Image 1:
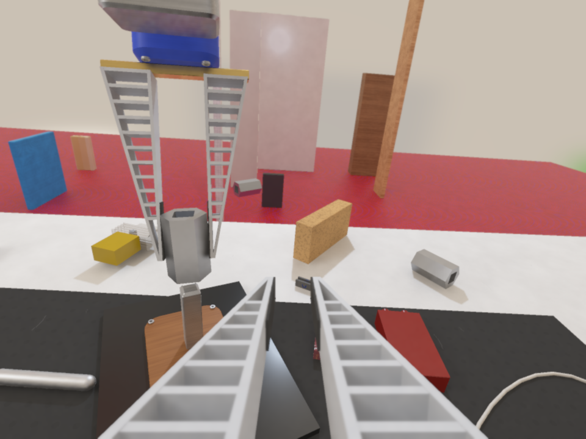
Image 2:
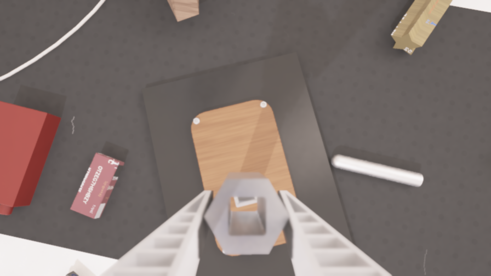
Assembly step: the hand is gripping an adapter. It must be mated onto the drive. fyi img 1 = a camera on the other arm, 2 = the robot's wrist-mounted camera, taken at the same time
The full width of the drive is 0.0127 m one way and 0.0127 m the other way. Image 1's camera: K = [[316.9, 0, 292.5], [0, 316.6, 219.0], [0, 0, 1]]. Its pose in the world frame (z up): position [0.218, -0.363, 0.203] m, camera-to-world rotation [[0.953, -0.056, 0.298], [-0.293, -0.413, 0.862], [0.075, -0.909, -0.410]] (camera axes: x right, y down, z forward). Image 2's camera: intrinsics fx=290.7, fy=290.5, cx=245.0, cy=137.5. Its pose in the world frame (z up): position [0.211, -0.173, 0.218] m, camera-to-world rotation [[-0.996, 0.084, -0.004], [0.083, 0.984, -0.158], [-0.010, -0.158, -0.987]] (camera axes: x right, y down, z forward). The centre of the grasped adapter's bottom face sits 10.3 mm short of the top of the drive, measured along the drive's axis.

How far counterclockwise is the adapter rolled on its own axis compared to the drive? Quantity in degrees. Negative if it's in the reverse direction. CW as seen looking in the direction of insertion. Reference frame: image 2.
-13.9
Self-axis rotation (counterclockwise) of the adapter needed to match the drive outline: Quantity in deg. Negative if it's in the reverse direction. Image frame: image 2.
13.9
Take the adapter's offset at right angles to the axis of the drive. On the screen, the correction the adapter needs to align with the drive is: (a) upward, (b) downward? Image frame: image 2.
(a) upward
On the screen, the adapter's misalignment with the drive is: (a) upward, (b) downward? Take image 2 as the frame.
(b) downward
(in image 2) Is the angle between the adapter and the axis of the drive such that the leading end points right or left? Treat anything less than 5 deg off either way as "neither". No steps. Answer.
neither
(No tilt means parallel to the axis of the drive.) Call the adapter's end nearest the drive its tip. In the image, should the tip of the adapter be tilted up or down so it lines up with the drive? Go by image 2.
down
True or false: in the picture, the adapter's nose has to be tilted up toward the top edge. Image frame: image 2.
False
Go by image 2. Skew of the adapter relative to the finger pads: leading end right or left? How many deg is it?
1.8 deg left
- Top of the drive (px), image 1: [189, 288]
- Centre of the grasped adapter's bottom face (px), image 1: [190, 274]
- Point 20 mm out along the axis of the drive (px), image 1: [188, 263]
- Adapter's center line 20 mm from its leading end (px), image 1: [187, 248]
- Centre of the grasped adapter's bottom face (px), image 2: [243, 197]
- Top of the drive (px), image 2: [245, 193]
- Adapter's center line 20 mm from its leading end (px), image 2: [245, 204]
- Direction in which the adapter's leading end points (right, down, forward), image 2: [-0.03, 0.06, 1.00]
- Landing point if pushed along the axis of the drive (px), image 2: [244, 197]
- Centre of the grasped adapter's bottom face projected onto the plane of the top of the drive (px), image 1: [190, 286]
